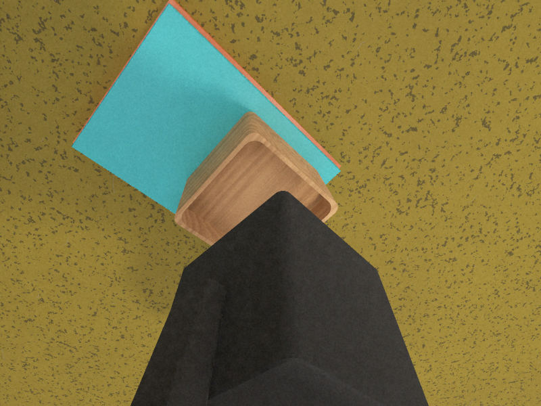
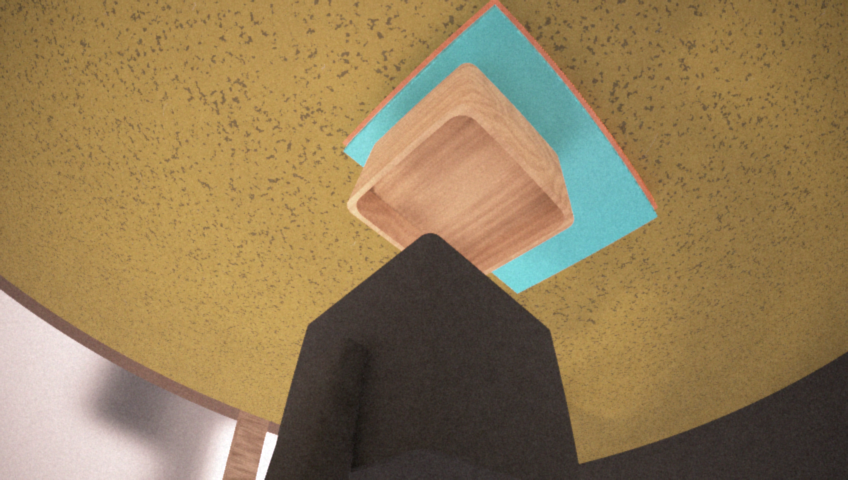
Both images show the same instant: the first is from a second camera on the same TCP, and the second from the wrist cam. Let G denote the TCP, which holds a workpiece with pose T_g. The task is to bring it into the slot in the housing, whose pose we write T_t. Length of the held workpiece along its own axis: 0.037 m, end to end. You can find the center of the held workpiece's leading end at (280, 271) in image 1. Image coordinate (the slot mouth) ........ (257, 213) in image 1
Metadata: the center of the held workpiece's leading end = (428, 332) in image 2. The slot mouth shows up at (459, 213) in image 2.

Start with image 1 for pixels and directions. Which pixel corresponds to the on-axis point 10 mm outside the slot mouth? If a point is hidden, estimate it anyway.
(259, 228)
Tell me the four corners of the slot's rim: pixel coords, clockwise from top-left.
(253, 135), (335, 207), (261, 273), (176, 219)
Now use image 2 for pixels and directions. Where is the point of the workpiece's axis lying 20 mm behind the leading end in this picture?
(426, 417)
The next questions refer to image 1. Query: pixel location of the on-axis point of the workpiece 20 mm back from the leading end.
(282, 342)
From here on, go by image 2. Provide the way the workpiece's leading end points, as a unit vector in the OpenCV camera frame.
[0.03, -0.61, 0.79]
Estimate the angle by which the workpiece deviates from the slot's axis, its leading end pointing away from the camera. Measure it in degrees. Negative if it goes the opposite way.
+6
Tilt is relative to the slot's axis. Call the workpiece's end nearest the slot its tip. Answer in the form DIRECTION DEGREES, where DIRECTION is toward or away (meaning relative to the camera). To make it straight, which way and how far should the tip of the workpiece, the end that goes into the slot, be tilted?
toward 6
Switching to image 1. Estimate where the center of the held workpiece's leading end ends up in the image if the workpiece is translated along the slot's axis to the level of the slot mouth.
(267, 205)
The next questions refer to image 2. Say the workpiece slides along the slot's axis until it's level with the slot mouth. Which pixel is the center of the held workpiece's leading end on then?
(444, 221)
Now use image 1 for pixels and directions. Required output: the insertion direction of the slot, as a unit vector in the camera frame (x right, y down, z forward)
[-0.10, -0.49, 0.87]
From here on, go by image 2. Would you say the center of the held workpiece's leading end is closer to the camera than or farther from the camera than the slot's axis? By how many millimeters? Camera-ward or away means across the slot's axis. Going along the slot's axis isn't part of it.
4 mm farther
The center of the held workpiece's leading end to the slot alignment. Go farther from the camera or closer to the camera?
closer
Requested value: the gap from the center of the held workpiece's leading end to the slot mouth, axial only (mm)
36
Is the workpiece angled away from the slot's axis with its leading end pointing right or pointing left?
left
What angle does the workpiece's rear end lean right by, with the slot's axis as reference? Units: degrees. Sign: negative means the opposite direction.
+6
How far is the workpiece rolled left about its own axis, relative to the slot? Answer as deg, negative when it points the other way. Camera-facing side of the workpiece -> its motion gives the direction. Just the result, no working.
-1
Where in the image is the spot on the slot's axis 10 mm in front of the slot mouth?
(457, 238)
